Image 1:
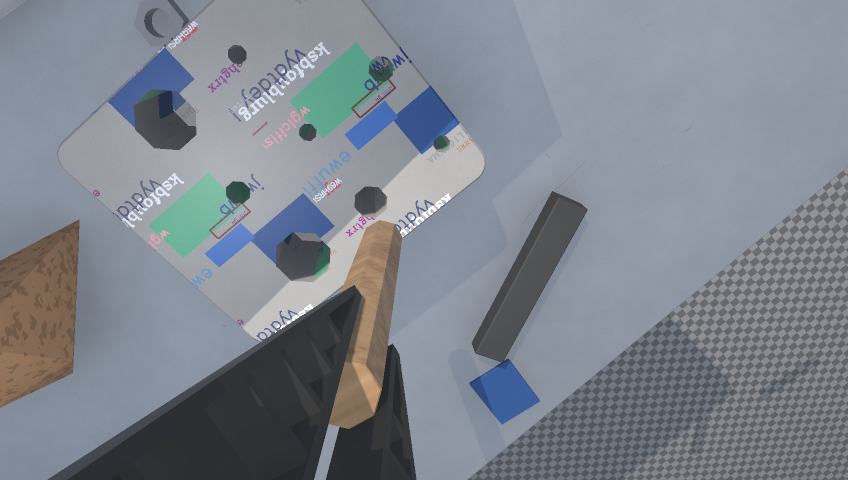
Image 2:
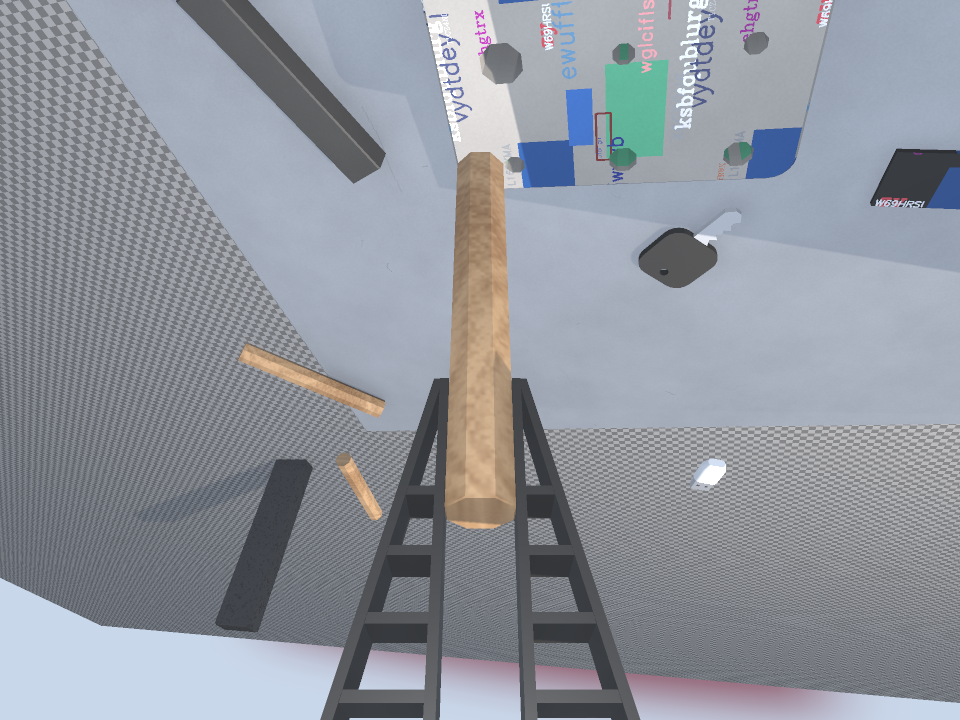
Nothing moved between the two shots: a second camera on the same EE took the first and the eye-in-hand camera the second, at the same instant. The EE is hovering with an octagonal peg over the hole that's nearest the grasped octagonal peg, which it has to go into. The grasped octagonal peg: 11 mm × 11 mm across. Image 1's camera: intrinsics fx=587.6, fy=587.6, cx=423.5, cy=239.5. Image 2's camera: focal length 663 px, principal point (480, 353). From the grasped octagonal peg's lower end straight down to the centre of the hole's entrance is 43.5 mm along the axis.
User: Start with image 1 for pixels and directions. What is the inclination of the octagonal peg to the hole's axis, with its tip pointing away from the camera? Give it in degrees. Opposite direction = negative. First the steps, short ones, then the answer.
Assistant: Tip at (382, 239)
50 mm back along its center line: (367, 299)
If it were straight, that would be at (390, 322)
The difference has a component of 23.4 px toward the camera
At about 4.13 px/mm, that's 23.4 / 4.13 = 5.7 mm
Its rear end leans asin(5.7 / 50) = 7° that way, so its tip points away from the camera
=> 7
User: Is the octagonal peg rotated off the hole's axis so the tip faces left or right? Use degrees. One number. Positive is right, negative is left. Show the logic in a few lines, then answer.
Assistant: Tip at (382, 239)
50 mm back along its center line: (367, 299)
If it were straight, that would be at (390, 322)
The difference has a component of 21.5 px left
At about 4.67 px/mm, that's 21.5 / 4.67 = 4.6 mm
Its rear end leans asin(4.6 / 50) = 5° that way, so its tip points right
=> 5
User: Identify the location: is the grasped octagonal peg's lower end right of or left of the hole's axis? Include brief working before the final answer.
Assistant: Tip at (382, 239), hole at (370, 202)
Gap along the axis ≈ 43.5 mm
Pushed straight in, it lands at (378, 196)
Its miss has a component of 8.3 px right
Scale that way ≈ 2.75 px/mm
Offset = 8.3 / 2.75 = 3.0 mm
=> Right
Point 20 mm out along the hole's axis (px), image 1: (371, 220)
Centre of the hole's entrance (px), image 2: (501, 64)
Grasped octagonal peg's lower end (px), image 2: (480, 171)
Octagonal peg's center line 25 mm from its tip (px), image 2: (480, 239)
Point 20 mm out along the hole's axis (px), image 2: (491, 103)
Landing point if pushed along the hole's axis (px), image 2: (502, 76)
